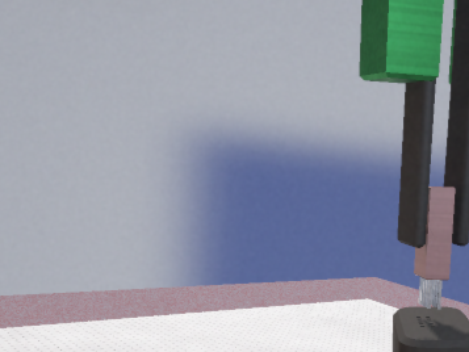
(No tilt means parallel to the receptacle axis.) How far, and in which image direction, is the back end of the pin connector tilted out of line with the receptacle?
2° to the right
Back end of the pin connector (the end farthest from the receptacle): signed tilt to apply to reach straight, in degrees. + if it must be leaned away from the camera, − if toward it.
-5°
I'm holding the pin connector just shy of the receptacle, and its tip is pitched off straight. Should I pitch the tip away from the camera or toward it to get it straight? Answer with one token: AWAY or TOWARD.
AWAY
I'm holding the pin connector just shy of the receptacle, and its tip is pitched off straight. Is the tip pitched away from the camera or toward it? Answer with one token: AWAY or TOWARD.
TOWARD
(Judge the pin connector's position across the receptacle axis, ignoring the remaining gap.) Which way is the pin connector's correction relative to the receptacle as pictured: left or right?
Left
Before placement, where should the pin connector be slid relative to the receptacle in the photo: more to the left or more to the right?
It should be slid more to the left.
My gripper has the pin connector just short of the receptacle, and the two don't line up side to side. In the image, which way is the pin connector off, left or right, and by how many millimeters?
Right, 0.9 mm
